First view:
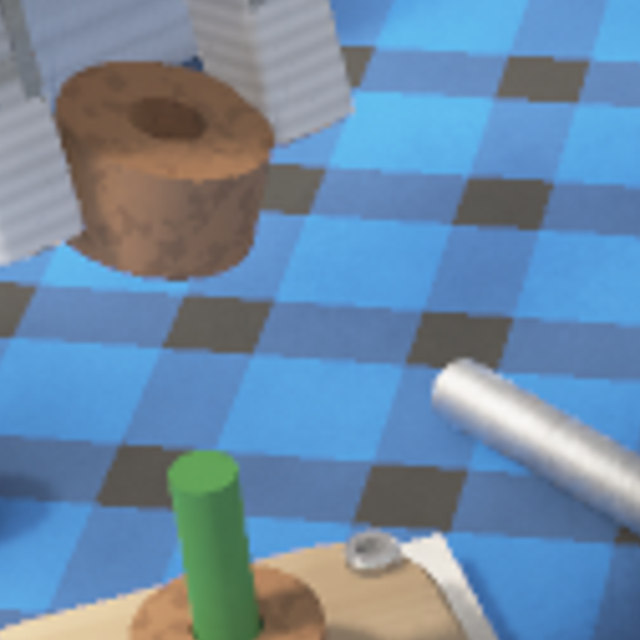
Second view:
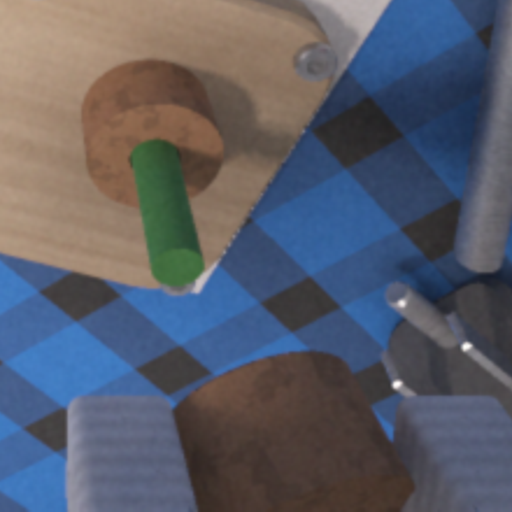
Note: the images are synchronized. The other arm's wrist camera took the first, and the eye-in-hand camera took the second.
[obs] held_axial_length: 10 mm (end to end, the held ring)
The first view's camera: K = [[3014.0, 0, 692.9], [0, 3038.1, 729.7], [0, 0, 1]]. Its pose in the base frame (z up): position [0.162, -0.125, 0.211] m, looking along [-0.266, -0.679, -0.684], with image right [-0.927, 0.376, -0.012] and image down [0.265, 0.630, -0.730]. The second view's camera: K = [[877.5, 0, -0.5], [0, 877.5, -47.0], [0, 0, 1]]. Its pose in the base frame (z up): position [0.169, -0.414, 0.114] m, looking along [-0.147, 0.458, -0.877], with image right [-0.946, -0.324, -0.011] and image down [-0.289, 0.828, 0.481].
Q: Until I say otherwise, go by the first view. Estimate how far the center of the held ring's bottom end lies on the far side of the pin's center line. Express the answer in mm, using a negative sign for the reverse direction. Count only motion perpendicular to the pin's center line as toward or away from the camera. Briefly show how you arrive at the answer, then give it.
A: The first view: leading end at (148, 220), pin at (203, 471)
The second view: leading end at (253, 406), pin at (177, 267)
Let g be the gap along the axis, d the offset away from the first view's camera, and s the offset to the right in the first view
s ≈ -1.3 mm
In the first view it looks 22.2 mm out along the axis: 0.79 g + 0.61 d = 22.2
In the second view it looks 12.6 mm out along the axis: 0.76 g - 0.48 d + 0.44 s = 12.6
Solving: g = 22.2 mm, d = 7.7 mm
Answer: 7.7

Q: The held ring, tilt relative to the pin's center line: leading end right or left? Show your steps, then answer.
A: Leading end at (148, 220)
10 mm back along its center line: (166, 122)
If it were straight, that would be at (132, 121)
The difference has a component of 33.1 px right
At about 11.8 px/mm, that's 33.1 / 11.8 = 2.8 mm
Its back end leans asin(2.8 / 10) = 16° that way, so its leading end points left
Answer: left

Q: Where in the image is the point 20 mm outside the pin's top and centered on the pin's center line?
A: (174, 288)

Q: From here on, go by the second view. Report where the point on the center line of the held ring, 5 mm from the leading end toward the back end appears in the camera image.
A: (279, 463)

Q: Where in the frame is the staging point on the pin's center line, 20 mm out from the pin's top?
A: (212, 431)

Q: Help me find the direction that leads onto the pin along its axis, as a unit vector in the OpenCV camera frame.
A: [0.01, -0.48, 0.88]

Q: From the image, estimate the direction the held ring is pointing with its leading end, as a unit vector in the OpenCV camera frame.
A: [-0.23, -0.59, 0.77]

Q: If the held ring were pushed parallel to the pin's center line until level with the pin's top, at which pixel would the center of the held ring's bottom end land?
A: (205, 223)

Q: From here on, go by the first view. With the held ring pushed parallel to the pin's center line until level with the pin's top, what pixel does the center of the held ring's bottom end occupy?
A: (181, 424)

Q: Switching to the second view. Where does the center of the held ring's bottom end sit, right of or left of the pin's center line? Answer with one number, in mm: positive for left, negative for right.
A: -4.3

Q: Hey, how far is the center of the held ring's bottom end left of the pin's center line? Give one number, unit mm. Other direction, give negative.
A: -4.3

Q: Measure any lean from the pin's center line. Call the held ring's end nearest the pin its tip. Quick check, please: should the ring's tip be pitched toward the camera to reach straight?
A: No
